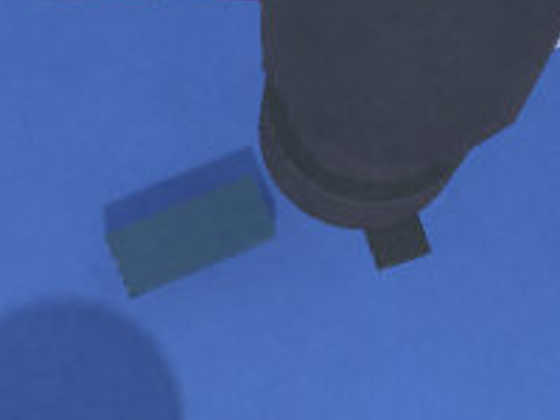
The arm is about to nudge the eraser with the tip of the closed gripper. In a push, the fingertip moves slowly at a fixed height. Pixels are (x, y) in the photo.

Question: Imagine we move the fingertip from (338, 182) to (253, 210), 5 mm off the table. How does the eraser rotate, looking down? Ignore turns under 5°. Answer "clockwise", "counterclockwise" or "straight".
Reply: straight
